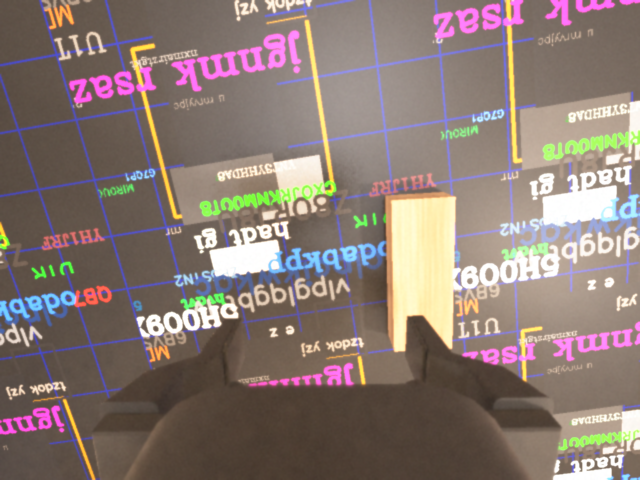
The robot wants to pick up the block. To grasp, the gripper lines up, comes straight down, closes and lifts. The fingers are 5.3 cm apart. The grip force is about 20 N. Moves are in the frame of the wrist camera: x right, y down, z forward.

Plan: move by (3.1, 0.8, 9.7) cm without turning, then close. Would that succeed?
No.
